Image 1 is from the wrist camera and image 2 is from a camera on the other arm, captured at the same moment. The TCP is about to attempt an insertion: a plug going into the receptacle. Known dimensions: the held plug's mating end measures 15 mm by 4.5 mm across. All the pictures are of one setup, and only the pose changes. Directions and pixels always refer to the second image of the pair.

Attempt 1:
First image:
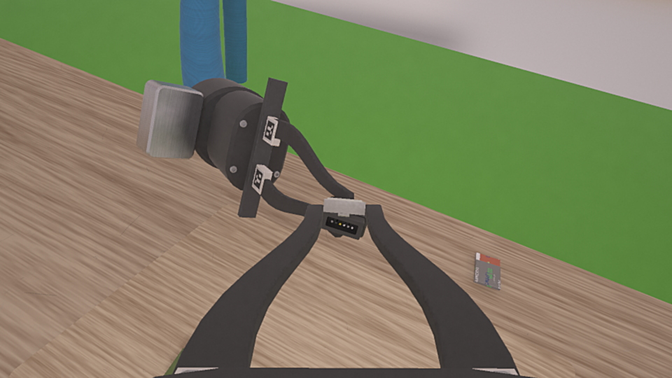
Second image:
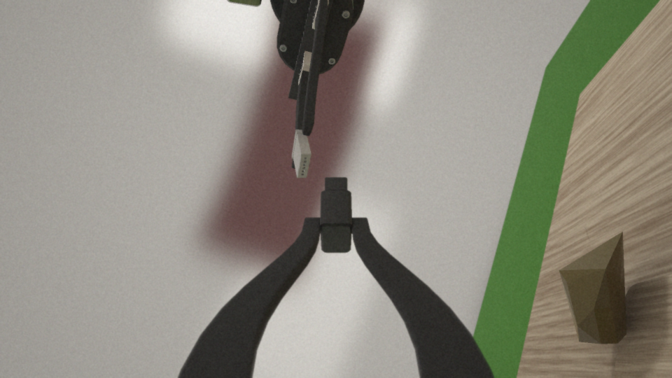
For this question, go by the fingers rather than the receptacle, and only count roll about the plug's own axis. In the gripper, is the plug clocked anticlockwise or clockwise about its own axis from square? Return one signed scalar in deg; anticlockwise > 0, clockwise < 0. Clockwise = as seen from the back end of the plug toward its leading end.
-5

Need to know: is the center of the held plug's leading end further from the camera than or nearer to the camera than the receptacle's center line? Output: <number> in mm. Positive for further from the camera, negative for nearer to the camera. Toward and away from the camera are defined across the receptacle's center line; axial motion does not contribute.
0

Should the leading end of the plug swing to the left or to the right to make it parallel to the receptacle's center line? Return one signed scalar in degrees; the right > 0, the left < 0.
-11
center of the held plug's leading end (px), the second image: (304, 166)
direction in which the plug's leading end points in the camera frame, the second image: [0.20, 0.74, -0.64]

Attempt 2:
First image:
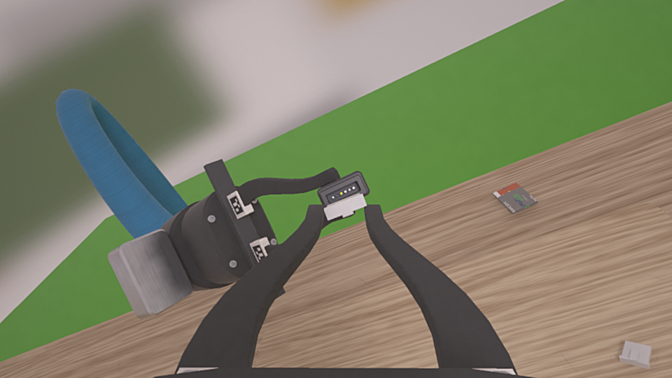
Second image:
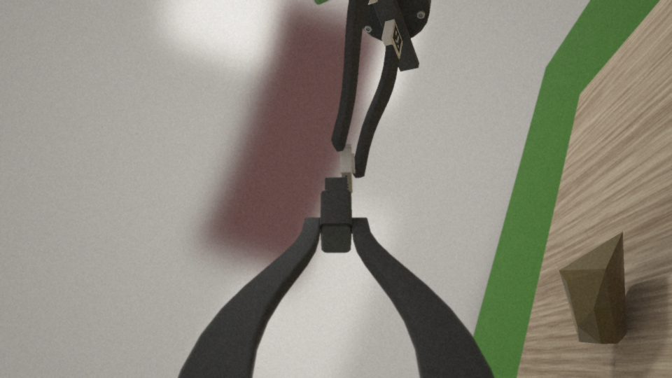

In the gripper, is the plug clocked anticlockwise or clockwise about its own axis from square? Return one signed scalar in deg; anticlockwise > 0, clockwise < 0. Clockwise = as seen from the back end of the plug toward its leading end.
+21

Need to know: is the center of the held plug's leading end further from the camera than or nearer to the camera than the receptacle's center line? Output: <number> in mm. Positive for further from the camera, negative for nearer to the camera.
-1

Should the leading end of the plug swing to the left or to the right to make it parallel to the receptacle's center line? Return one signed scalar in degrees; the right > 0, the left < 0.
0
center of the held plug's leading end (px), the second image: (346, 183)
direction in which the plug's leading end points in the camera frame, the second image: [0.00, 0.80, -0.59]
